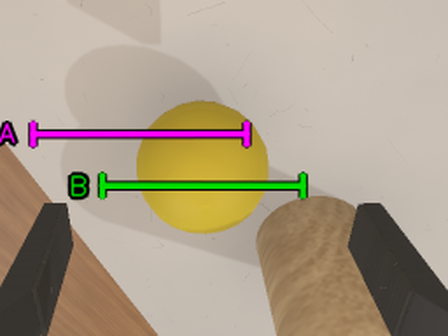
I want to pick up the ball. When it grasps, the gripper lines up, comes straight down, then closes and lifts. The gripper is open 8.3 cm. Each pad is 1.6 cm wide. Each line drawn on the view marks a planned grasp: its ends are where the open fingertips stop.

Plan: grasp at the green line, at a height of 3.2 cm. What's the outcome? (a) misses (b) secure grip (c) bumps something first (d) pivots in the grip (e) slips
b
